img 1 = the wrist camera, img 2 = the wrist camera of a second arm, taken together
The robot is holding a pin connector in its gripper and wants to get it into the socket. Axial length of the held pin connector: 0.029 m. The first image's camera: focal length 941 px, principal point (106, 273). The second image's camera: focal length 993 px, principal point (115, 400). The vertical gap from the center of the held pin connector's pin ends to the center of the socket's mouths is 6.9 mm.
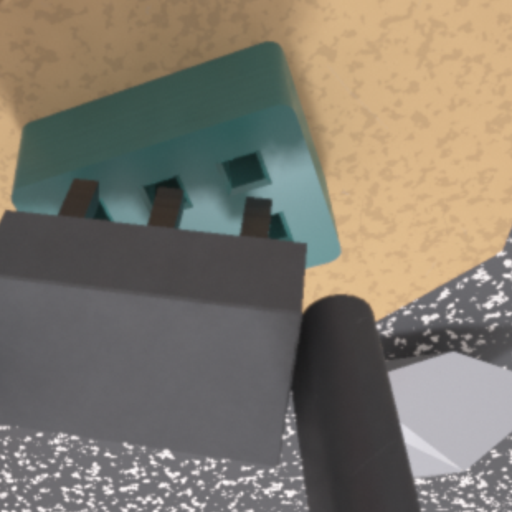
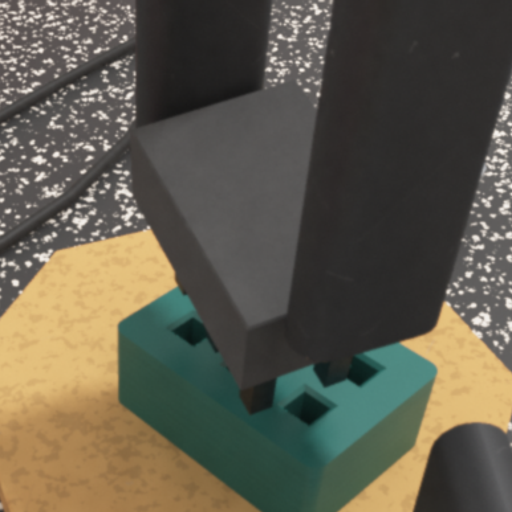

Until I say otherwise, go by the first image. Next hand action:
Tilt the pin connector's back end 10 degrees right and 7 degrees farther from the camera, pivoting on its leading end. Twist it 21 degrees counterclockwise, as seen from its back end. Shift the pin connector 1.4 mm right and 4.5 mm farther from the camera. Then push it straight in.
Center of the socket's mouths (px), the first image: (179, 226)
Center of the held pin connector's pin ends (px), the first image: (169, 234)
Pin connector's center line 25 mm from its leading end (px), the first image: (137, 351)
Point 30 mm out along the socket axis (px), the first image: (185, 380)
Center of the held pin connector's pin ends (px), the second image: (256, 328)
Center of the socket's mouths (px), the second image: (273, 347)
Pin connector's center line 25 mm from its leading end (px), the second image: (270, 214)
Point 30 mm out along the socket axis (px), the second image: (295, 188)
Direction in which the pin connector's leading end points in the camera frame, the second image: [0.05, 0.54, 0.84]
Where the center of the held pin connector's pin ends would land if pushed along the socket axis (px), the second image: (252, 360)
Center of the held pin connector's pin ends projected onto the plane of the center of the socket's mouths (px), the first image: (168, 203)
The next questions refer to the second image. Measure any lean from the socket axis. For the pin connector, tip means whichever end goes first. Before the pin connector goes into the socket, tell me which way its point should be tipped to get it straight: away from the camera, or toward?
Toward
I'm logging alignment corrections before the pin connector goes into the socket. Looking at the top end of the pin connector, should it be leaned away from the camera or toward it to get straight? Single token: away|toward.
away
